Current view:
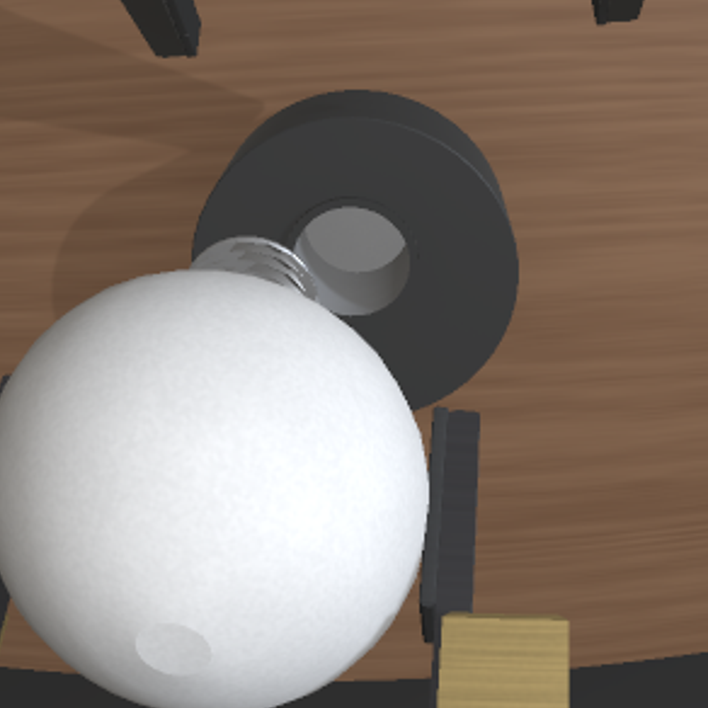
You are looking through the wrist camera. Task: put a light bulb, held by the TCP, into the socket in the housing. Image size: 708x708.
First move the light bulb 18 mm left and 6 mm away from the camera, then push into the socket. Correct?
No. That move goes the wrong way. Tilt the light bulb's rear end 2.6° left, pivoting on its leading end. Shift the light bulb 18 mm right and 6 mm away from the camera. Then push it straight in.

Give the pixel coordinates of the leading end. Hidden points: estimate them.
[250, 298]

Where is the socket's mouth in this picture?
[351, 262]

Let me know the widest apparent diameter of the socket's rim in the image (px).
117 px

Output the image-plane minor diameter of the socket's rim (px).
107 px

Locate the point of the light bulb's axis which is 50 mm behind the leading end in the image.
[214, 451]

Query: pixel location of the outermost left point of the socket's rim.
[294, 248]

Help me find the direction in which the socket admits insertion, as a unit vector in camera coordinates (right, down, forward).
[-0.08, -0.30, 0.95]

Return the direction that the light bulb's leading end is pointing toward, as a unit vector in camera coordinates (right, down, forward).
[-0.12, -0.30, 0.94]

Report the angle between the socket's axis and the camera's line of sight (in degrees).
22.7°

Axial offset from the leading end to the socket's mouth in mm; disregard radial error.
44 mm

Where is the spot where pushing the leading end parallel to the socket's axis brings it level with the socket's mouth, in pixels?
[280, 217]
